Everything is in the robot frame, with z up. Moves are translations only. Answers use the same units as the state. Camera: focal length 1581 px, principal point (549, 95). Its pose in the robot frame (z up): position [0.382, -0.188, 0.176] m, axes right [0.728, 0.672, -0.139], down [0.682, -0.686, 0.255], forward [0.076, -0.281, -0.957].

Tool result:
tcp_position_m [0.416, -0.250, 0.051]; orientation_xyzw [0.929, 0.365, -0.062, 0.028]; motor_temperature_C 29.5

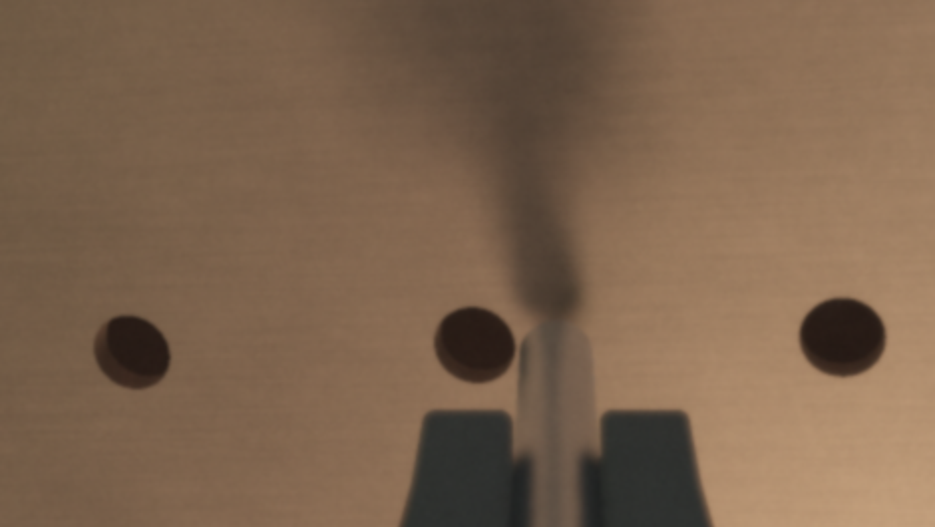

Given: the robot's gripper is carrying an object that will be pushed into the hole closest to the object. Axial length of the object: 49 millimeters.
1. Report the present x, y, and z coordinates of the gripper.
[0.416, -0.250, 0.051]
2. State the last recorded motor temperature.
29.5 C
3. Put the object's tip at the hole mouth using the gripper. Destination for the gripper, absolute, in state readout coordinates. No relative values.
[0.410, -0.258, 0.047]
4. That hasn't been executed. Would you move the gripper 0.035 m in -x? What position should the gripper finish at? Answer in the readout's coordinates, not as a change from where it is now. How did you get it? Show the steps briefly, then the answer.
Now at [0.416, -0.250, 0.051]
Move by [-0.035, 0.000, 0.000]
x: 0.416 - 0.035 = 0.381
y: -0.250 + 0.000 = -0.250
z: 0.051 + 0.000 = 0.051
Answer: [0.381, -0.250, 0.051]
